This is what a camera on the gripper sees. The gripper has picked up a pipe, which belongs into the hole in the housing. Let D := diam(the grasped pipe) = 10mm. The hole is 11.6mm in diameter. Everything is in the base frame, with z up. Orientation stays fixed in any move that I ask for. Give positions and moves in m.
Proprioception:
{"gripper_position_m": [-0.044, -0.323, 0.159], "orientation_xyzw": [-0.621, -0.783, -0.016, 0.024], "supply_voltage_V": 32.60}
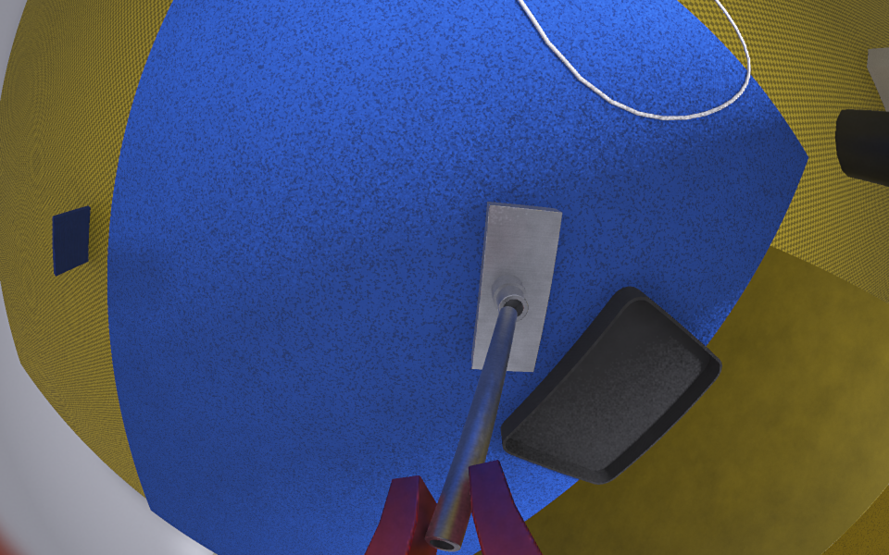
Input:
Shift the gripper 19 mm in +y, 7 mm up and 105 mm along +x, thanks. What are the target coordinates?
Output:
[0.061, -0.304, 0.166]
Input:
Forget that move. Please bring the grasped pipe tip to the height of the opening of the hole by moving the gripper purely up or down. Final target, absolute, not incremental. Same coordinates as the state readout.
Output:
[-0.044, -0.323, 0.148]
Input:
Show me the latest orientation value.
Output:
[-0.621, -0.783, -0.016, 0.024]
